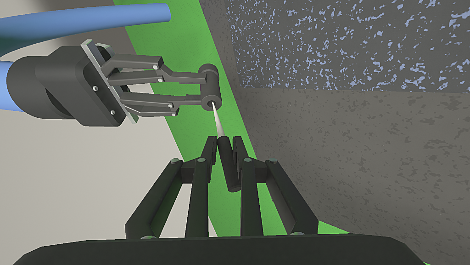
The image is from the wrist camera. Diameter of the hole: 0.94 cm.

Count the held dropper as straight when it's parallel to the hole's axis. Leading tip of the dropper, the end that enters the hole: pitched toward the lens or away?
Toward the lens
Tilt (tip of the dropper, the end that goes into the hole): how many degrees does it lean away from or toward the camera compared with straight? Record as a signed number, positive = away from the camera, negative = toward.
-4.0°
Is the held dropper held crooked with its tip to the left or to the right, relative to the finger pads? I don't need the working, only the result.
Left
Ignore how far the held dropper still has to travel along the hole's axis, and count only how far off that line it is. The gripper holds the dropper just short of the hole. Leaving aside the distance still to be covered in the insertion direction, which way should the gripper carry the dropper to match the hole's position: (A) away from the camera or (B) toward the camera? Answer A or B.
A
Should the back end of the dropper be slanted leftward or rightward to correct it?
It should be slanted leftward.
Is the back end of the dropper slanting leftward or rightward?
It slants rightward.
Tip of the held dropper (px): (212, 102)
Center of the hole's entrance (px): (211, 103)
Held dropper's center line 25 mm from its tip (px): (217, 121)
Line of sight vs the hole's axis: 40.5°
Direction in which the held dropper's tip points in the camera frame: [-0.25, -0.78, 0.57]
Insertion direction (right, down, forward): [-0.15, -0.75, 0.64]
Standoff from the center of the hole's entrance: 12.3 mm
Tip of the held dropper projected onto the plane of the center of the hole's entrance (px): (211, 94)
